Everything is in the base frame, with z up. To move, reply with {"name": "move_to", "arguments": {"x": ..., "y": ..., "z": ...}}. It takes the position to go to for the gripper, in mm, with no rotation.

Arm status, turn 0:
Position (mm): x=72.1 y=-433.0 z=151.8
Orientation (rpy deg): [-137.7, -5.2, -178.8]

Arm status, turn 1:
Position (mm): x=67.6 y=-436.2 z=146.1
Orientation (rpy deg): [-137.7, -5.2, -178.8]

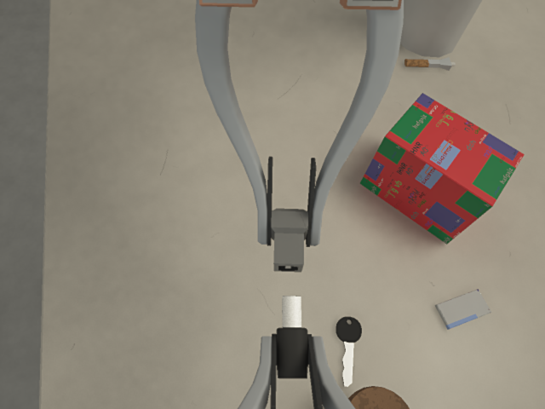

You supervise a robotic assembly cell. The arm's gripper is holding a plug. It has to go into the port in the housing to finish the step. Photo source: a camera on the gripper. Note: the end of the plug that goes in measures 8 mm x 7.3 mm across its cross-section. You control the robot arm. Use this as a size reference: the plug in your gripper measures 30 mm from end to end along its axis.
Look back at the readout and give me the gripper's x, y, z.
x=67.6 y=-436.2 z=146.1
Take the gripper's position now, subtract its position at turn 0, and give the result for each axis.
x=-4.5 y=-3.2 z=-5.7
